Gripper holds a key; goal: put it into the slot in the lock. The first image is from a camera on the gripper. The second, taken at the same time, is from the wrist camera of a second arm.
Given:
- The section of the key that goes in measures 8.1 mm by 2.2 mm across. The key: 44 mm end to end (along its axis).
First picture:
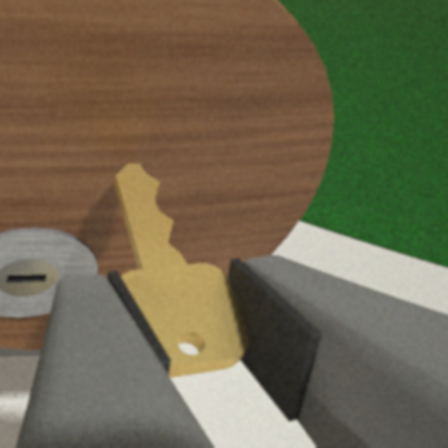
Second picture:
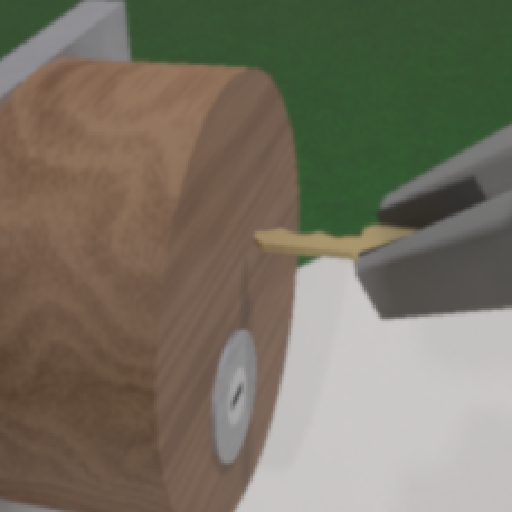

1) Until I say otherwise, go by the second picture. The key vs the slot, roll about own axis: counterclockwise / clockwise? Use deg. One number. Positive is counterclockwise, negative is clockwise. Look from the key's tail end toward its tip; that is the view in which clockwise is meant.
1
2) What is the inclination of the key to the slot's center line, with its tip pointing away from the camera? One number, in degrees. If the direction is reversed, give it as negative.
0
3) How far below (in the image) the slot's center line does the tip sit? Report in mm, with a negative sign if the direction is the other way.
-38.4
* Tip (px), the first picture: (132, 167)
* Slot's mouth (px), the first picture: (26, 278)
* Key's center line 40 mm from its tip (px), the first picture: (187, 345)
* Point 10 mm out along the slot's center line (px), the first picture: (30, 314)
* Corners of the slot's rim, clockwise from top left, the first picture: (7, 274), (46, 274), (45, 281), (6, 282)
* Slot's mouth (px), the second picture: (236, 396)
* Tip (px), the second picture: (254, 237)
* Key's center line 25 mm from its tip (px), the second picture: (355, 247)
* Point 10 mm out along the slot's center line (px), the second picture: (276, 401)
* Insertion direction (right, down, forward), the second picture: [-0.95, -0.08, 0.29]
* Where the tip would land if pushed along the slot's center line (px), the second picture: (250, 236)
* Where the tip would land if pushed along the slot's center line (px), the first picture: (130, 163)
